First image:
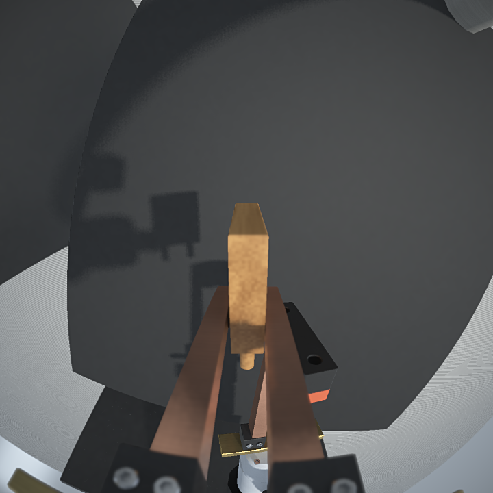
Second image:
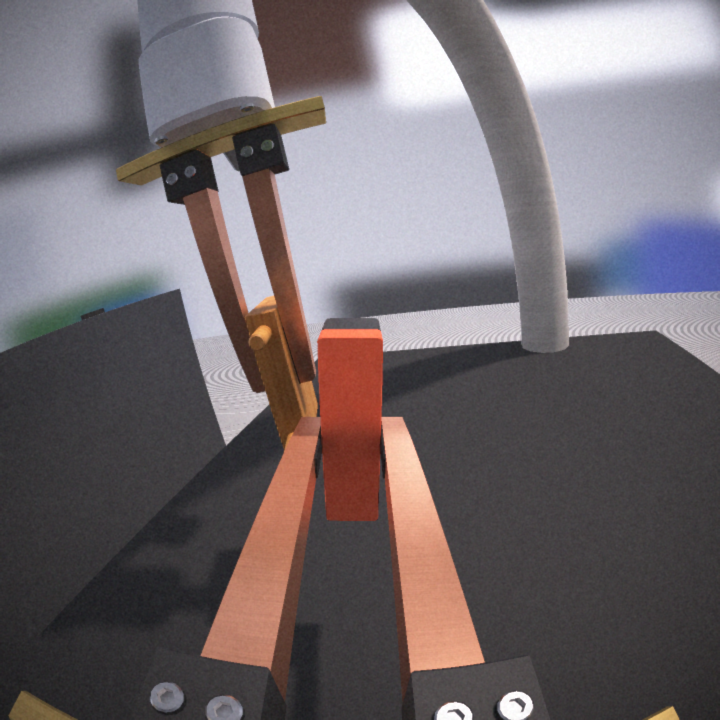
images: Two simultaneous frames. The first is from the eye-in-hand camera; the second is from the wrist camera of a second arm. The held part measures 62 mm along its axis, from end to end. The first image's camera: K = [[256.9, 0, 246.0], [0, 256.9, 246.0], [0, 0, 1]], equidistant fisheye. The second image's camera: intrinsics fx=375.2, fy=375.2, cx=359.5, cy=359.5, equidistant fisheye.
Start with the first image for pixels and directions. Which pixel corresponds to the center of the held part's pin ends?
(246, 333)
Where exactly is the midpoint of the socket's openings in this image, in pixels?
(297, 331)
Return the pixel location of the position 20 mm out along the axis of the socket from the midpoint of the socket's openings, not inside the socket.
(303, 301)
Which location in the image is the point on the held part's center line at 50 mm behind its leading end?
(247, 241)
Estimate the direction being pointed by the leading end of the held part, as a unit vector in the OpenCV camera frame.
[0.00, 0.95, 0.32]
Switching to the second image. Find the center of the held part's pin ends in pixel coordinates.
(274, 403)
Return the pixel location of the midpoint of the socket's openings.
(352, 407)
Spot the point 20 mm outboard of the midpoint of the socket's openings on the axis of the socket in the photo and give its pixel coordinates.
(353, 386)
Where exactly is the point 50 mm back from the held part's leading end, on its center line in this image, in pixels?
(289, 360)
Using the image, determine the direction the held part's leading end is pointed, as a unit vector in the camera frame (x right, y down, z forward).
[0.06, 0.32, -0.95]
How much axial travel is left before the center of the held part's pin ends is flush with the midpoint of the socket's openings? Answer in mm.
2.3 mm
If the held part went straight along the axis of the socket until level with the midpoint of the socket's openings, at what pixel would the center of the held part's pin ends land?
(272, 406)
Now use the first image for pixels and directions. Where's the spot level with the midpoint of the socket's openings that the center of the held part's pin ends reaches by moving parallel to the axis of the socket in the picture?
(246, 337)
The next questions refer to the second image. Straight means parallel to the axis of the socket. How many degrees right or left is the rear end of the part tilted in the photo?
3.1° left.
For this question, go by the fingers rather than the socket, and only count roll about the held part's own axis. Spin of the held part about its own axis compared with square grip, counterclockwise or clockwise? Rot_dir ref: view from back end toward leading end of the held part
counterclockwise
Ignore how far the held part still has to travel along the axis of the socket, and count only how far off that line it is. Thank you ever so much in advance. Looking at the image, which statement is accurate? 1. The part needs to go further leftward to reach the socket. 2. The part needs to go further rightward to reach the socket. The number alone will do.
2
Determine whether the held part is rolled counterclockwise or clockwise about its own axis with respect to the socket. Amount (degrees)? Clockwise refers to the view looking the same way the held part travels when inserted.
clockwise, 10.7 degrees
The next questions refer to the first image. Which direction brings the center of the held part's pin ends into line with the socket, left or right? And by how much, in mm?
right, 27.2 mm
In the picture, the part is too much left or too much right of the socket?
Too much left
